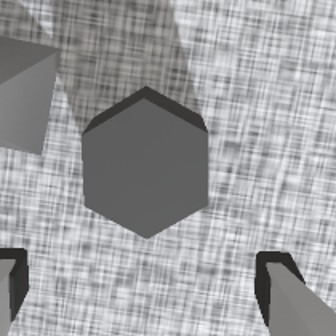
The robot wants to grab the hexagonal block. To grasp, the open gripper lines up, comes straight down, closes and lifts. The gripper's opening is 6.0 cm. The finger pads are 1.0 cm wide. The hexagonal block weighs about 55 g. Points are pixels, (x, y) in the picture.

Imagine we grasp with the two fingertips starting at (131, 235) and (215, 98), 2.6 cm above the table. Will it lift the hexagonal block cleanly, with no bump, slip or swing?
Yes
